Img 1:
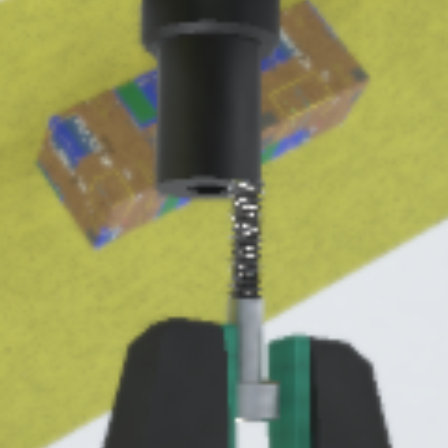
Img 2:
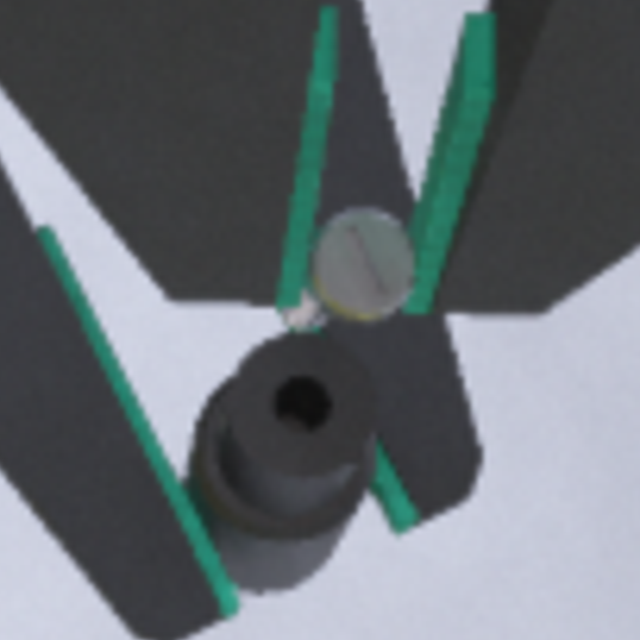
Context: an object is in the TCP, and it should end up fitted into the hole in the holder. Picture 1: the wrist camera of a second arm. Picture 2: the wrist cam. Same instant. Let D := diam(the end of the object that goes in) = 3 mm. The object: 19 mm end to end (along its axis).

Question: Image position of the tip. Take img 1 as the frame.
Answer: (247, 181)
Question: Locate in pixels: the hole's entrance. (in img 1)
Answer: (208, 189)
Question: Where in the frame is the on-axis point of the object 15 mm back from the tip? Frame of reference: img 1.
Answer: (244, 372)
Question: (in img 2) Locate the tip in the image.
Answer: (304, 305)
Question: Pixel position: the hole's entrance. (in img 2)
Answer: (302, 404)
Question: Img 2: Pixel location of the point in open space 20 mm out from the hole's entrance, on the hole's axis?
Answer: (336, 314)
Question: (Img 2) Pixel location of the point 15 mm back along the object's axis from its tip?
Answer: (352, 272)
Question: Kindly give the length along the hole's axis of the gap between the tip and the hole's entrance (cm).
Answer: 0.04 cm
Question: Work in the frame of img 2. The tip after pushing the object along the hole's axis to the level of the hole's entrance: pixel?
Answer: (303, 307)
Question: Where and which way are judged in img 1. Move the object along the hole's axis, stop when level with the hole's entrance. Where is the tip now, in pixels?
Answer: (247, 176)
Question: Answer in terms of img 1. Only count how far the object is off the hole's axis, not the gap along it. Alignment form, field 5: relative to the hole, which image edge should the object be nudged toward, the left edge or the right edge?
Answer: Left edge
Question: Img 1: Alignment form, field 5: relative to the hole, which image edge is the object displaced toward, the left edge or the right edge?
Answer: Right edge
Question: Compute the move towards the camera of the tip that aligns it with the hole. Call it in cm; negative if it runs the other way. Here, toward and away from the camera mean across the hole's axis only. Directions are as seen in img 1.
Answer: -0.50
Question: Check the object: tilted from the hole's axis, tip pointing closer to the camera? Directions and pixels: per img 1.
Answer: yes
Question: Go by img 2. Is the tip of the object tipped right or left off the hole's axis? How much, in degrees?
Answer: left, 7°
